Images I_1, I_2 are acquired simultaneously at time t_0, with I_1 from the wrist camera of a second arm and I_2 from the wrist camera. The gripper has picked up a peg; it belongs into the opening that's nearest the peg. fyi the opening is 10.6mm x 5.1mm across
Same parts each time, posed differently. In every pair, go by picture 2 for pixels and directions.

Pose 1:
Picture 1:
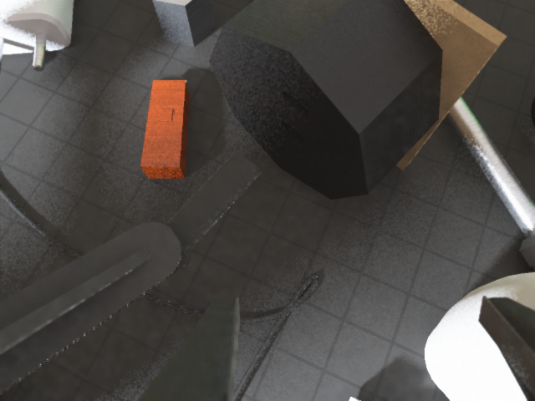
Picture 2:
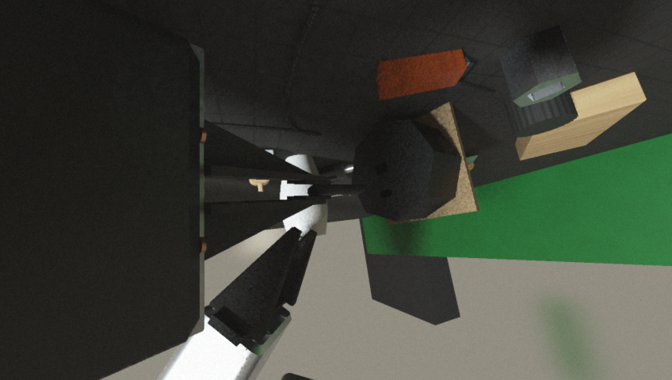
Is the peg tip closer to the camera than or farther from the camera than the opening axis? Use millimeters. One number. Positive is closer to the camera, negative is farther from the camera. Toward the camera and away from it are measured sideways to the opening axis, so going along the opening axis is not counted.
-2.8

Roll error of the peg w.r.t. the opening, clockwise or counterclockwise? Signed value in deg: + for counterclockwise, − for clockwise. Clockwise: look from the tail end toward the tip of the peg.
5

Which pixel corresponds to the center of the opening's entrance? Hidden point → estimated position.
(385, 193)

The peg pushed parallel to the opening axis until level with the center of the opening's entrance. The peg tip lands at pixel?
(382, 190)

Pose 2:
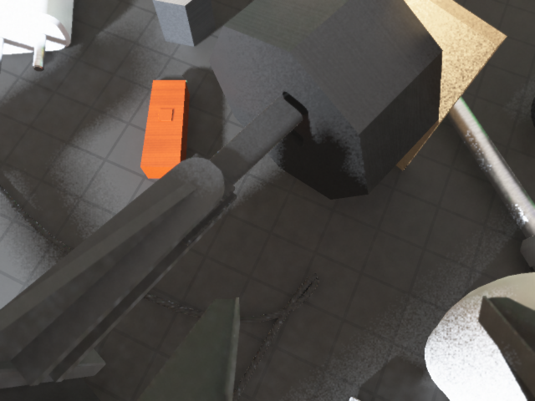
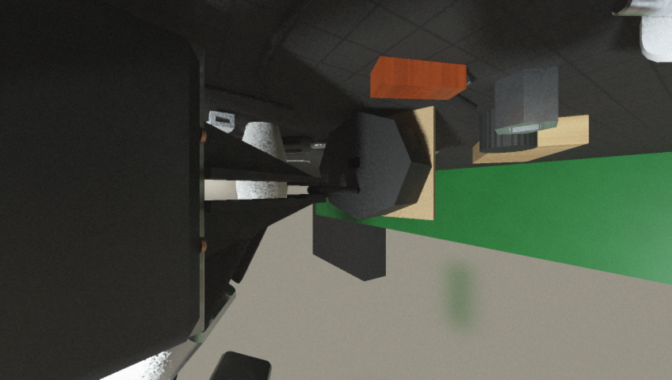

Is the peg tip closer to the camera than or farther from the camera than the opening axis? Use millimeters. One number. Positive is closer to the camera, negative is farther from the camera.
0.0

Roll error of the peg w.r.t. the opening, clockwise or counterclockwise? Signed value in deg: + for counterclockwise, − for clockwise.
0

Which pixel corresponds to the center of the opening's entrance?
(353, 190)

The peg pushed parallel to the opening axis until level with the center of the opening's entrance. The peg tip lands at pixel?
(353, 190)

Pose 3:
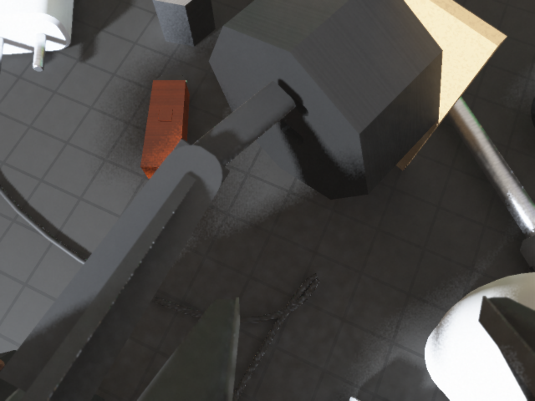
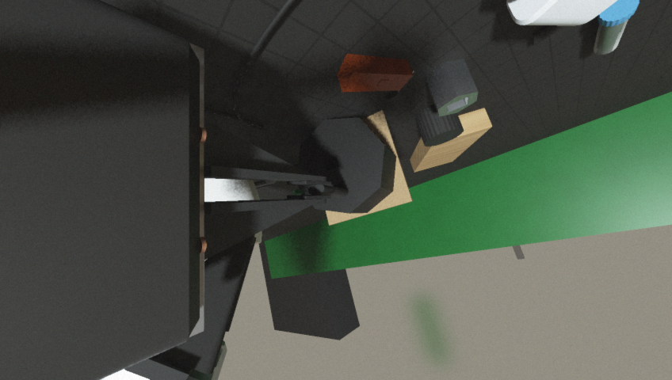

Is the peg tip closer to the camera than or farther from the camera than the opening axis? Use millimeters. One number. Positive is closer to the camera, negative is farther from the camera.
4.8

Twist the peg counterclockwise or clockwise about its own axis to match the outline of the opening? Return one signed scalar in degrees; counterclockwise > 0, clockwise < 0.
7

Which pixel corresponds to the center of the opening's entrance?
(337, 187)

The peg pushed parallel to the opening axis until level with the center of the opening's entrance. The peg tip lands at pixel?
(342, 193)

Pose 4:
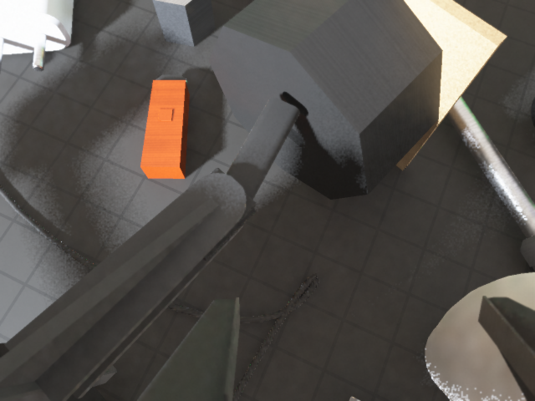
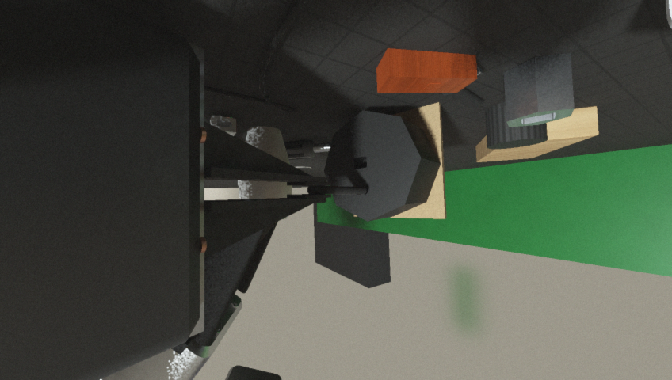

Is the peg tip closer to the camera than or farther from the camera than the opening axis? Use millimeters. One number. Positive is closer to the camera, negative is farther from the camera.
1.9

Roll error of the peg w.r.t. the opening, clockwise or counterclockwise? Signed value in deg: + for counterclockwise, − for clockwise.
-3

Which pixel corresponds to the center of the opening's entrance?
(361, 190)

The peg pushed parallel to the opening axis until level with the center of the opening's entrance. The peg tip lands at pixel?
(363, 190)
